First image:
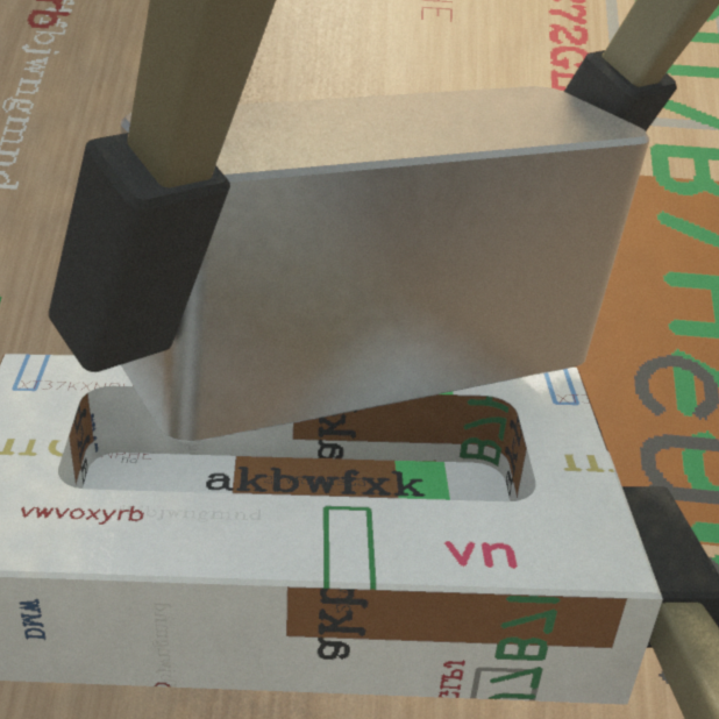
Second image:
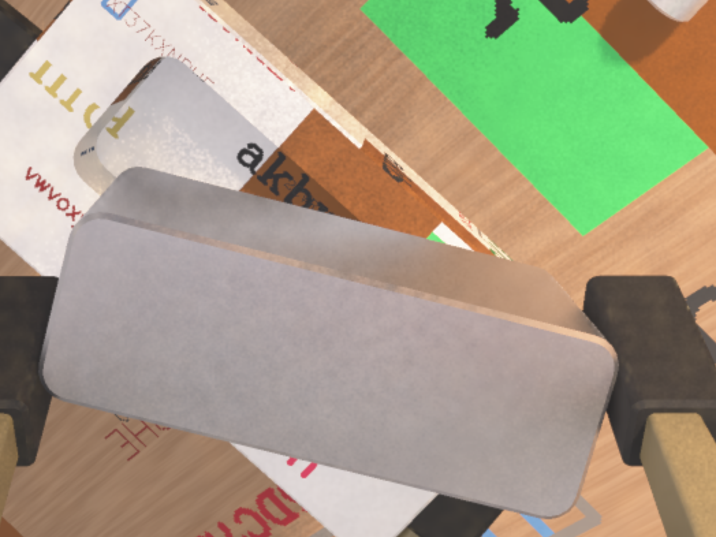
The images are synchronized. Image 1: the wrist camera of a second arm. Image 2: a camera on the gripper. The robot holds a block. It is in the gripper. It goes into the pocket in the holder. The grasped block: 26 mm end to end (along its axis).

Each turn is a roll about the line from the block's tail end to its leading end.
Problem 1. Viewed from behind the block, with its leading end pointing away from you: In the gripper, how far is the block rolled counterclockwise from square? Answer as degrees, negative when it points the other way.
-15
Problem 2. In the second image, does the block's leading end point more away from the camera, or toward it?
Away
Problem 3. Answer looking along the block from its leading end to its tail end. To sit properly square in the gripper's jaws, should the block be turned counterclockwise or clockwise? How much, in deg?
Clockwise, 15 deg
